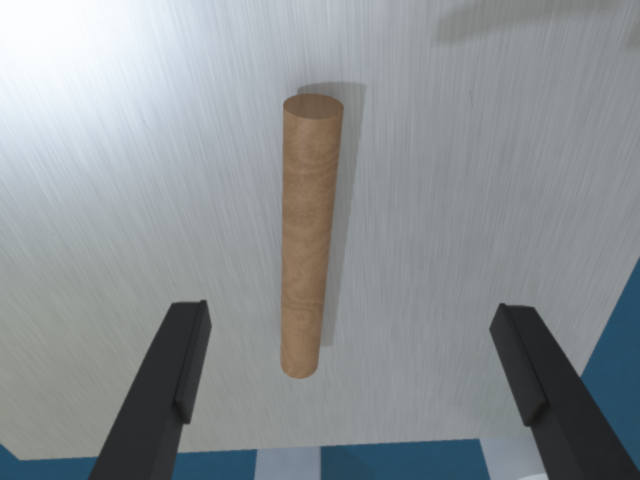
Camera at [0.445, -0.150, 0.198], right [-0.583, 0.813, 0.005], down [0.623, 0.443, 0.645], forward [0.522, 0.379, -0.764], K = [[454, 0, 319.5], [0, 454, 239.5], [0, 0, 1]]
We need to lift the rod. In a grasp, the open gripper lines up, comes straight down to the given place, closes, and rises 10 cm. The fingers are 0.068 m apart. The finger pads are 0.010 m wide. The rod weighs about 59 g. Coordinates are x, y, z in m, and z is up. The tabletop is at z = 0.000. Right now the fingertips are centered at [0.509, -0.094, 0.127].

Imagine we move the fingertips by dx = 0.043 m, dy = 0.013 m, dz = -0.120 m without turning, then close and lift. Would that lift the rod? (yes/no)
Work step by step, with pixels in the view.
Open fingertips: [237, 185] and [373, 187]
Their height above the table: 0.007 m
Way in: clear.
The fingers overlap it by 0.019 m from their tips.
Width at the pads: 0.026 m
Once gripped, the pads press on it head-on.
Weight: about 59 g
Center of mass: [304, 264], 0.048 m horizontally from the middle of where it's gripped
The pads can hold that.
Answer: yes

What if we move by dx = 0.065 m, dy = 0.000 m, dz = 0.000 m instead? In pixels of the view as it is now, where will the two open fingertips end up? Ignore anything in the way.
[115, 424] and [332, 426]

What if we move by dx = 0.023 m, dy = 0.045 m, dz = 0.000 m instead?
[308, 411] and [531, 412]

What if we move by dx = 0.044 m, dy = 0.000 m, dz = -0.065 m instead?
[188, 248] and [359, 250]
